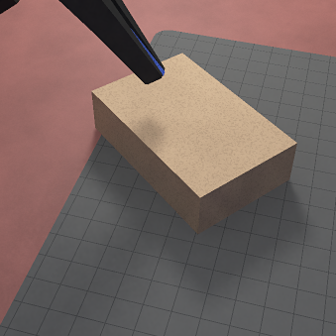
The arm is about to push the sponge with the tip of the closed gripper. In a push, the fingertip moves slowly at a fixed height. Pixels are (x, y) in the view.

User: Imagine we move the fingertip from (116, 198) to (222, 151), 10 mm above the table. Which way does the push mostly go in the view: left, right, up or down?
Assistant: right

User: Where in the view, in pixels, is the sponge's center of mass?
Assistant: (189, 134)

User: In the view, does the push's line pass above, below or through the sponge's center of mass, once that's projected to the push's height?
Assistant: Below it

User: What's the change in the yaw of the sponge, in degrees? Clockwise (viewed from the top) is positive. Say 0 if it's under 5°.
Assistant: -34
